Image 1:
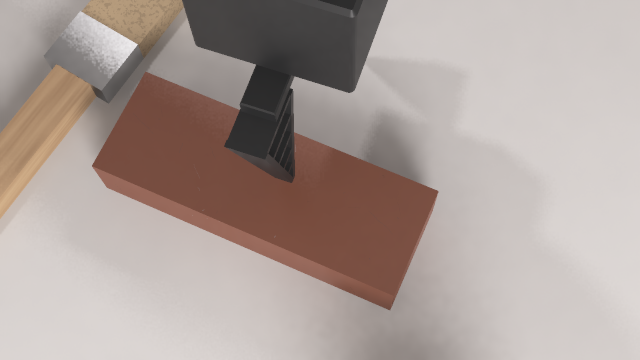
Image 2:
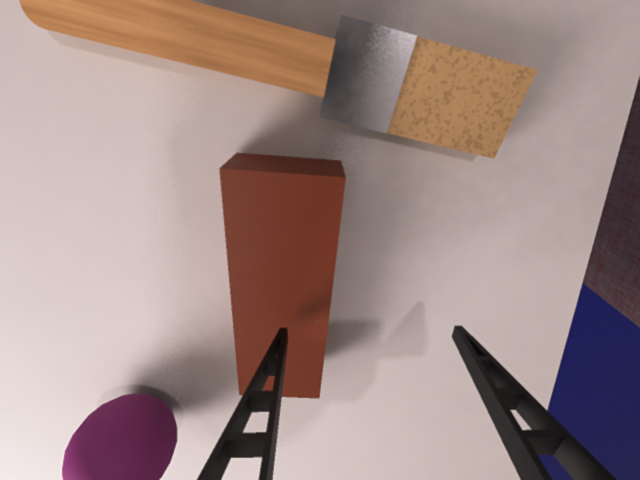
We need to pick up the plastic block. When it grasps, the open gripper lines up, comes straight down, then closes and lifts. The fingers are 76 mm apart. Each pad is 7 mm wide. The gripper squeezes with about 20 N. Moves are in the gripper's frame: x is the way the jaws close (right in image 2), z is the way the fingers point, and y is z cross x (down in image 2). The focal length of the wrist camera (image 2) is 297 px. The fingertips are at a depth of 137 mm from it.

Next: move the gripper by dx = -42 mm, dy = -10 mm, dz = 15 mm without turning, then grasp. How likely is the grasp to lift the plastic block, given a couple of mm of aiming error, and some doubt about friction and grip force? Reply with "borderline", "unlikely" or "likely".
likely

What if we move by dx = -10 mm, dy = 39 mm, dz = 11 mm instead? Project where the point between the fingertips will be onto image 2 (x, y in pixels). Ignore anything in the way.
[343, 368]

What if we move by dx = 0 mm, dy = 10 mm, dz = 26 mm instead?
[361, 310]

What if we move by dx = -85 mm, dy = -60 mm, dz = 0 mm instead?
[148, 213]

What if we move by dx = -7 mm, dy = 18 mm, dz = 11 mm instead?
[351, 341]

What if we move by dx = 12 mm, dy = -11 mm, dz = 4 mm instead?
[396, 307]

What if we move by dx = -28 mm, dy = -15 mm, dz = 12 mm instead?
[309, 291]
